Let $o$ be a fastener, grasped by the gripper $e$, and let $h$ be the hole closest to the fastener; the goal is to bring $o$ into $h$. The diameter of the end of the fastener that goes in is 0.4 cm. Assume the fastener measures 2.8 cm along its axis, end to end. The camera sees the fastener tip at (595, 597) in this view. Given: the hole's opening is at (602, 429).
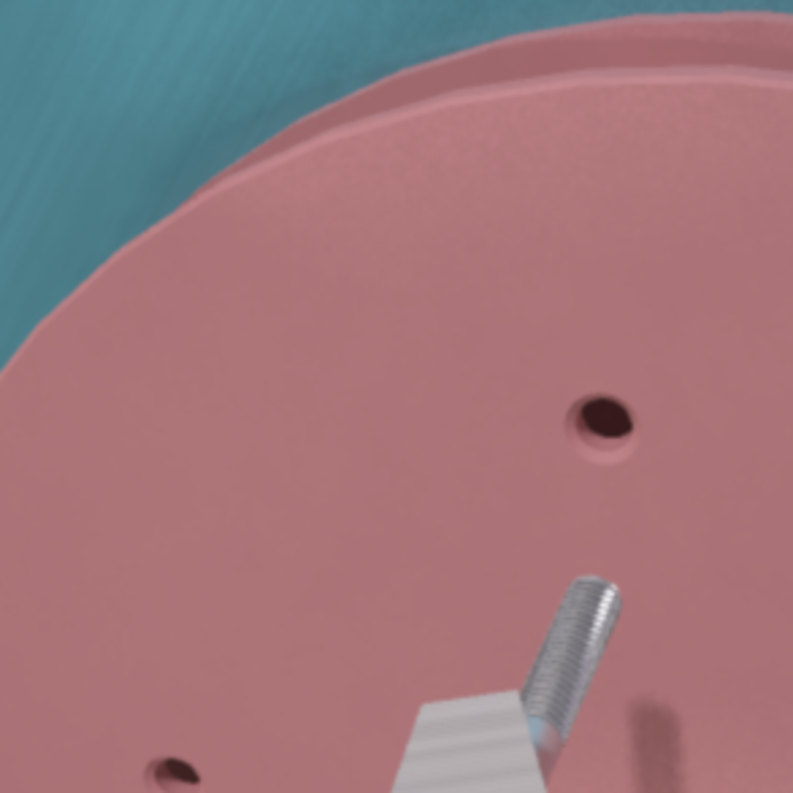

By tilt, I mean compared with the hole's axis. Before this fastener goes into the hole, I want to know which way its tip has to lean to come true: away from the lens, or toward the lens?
Away from the lens

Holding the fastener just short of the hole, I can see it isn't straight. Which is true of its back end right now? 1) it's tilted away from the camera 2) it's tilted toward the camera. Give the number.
1

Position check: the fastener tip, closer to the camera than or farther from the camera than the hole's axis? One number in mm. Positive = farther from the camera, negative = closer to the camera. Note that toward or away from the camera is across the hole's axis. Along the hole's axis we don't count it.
+7

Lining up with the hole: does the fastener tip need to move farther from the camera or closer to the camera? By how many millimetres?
7 mm closer

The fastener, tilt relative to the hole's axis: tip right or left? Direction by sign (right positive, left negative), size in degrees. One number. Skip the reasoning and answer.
+1
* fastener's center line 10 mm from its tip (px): (553, 693)
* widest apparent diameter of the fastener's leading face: 59 px
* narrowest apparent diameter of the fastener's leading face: 43 px
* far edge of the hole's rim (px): (592, 453)
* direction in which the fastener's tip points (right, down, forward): [0.31, -0.58, 0.76]
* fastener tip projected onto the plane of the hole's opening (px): (623, 525)
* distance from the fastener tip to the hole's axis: 8 mm
